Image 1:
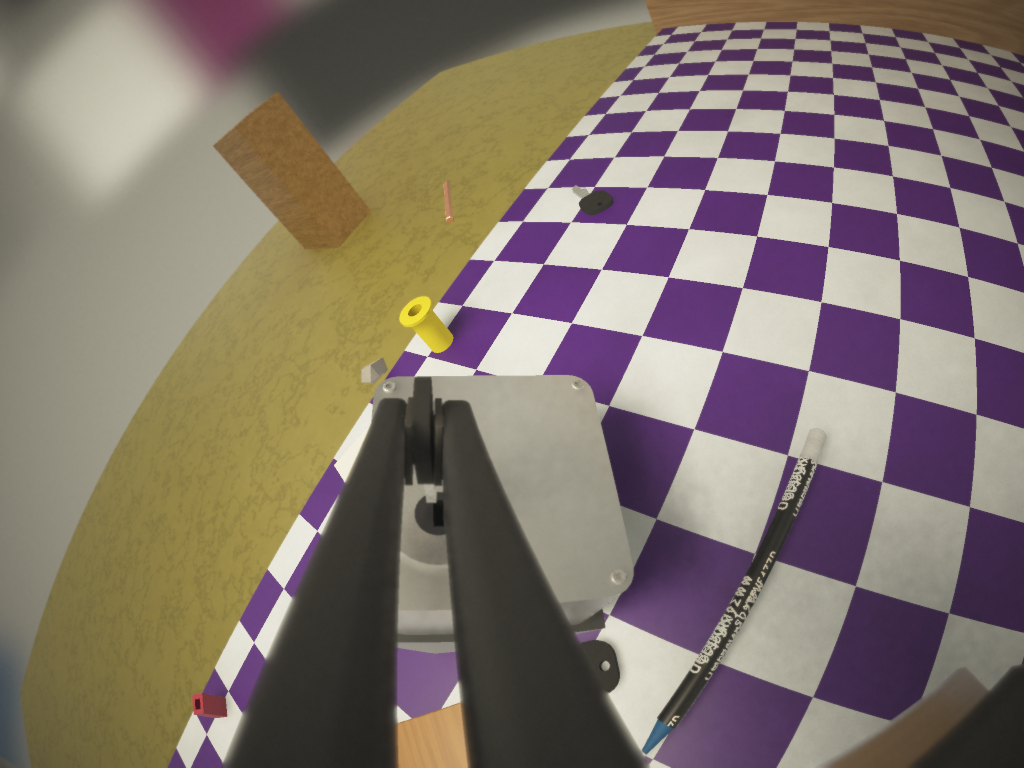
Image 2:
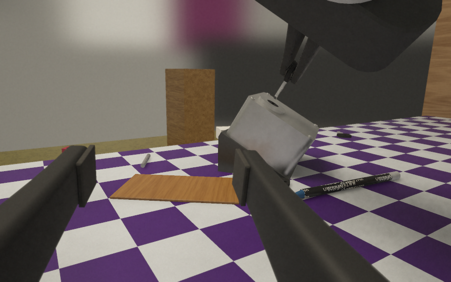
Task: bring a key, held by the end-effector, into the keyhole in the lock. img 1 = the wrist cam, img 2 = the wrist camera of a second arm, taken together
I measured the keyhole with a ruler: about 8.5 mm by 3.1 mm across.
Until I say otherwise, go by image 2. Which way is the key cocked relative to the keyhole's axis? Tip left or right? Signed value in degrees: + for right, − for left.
0.5
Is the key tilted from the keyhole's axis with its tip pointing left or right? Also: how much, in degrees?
Right, 0.5°
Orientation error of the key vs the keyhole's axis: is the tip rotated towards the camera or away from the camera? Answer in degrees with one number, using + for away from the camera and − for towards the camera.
-0.8
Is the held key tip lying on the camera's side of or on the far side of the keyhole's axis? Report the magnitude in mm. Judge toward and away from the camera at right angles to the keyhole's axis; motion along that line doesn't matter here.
Far side, 4.2 mm
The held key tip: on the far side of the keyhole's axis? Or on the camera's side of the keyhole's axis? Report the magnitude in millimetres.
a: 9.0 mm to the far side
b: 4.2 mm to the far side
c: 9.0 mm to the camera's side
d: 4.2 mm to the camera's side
b
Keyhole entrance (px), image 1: (438, 513)
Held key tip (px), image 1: (431, 494)
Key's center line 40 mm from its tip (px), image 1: (422, 411)
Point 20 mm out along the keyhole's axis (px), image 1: (435, 482)
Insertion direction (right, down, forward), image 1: [-0.10, 0.63, 0.77]
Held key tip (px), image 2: (274, 98)
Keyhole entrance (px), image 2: (272, 103)
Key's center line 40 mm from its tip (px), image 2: (295, 65)
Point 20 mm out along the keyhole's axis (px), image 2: (283, 87)
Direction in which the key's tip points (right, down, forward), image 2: [-0.48, 0.81, 0.34]
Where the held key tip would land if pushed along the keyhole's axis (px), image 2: (272, 102)
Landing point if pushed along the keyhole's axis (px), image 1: (432, 500)
